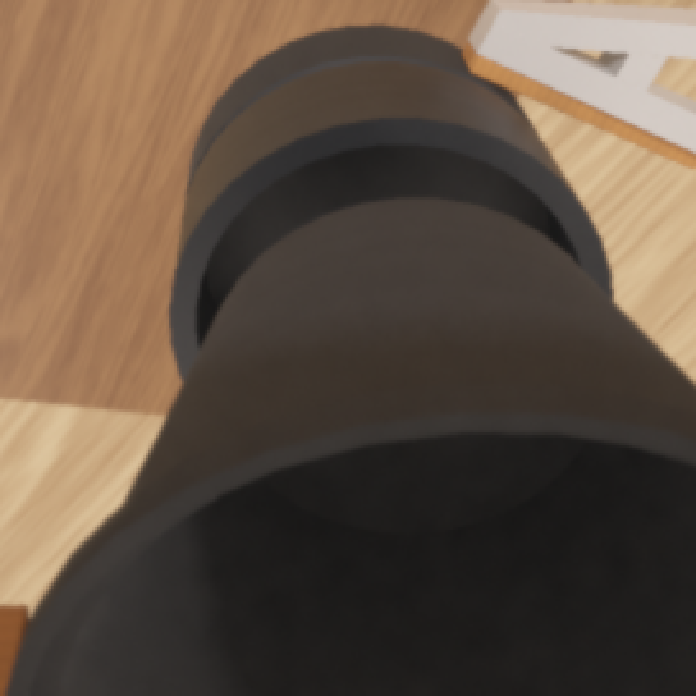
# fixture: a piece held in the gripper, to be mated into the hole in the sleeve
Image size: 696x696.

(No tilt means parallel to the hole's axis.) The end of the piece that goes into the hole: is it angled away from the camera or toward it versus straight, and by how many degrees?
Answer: Toward the camera, 1.5°
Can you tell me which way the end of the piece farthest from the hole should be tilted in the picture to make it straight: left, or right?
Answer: Right
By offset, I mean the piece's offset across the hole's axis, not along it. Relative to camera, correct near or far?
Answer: Far
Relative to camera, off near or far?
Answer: Near
